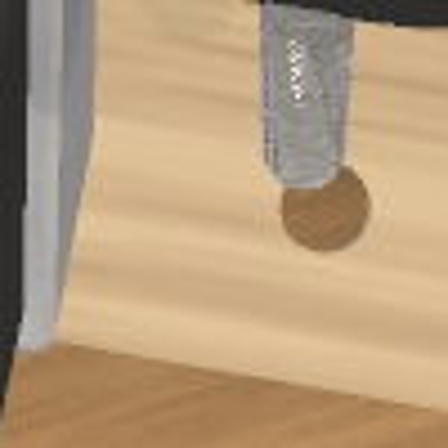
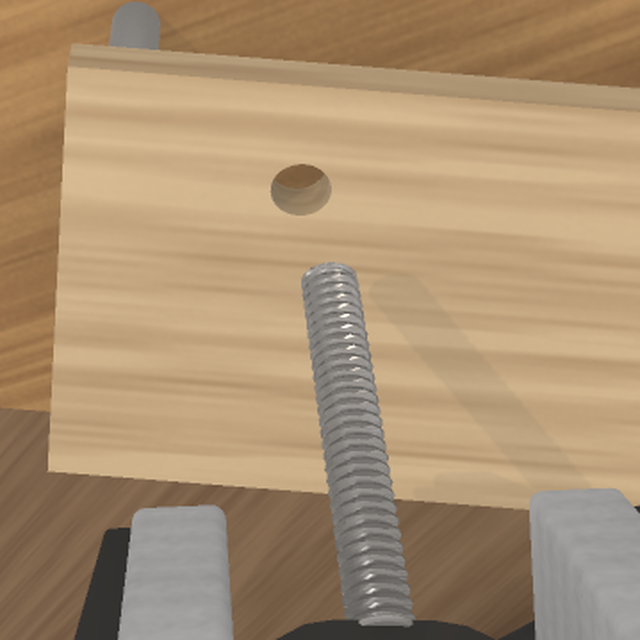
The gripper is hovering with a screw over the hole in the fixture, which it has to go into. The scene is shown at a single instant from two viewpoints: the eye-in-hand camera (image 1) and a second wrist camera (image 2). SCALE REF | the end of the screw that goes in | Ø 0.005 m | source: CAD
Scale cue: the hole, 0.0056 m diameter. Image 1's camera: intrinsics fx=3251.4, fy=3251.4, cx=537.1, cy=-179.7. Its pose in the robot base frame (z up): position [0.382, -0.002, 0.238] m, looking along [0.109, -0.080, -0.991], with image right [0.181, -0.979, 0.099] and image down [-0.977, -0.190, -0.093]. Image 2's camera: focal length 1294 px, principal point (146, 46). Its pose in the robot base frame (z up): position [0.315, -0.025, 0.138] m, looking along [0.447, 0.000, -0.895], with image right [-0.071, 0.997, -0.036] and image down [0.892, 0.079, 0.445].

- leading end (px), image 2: (328, 278)
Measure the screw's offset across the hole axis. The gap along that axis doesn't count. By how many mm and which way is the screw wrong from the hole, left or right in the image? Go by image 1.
1.6 mm left
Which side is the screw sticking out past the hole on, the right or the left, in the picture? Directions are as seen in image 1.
left
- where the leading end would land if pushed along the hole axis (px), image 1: (299, 149)
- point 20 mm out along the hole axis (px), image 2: (319, 330)
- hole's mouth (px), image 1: (325, 207)
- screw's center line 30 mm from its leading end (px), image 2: (381, 627)
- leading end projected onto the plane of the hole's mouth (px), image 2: (320, 220)
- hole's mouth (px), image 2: (300, 190)
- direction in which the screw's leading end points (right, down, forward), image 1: [-0.07, 0.37, 0.93]
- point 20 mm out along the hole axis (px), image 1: (337, 216)
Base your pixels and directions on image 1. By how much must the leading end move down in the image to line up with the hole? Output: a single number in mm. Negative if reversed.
3.5
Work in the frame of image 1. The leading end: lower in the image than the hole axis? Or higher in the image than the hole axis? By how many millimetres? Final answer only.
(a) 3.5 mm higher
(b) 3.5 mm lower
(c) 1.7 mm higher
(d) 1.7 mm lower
a
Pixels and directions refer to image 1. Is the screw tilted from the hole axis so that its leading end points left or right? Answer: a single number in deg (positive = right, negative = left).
1
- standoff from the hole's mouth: 8.8 mm
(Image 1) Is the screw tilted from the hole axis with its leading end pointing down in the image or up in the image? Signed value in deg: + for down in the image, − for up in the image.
17
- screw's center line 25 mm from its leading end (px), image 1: (307, 15)
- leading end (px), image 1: (303, 150)
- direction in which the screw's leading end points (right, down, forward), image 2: [-0.02, -0.68, 0.73]
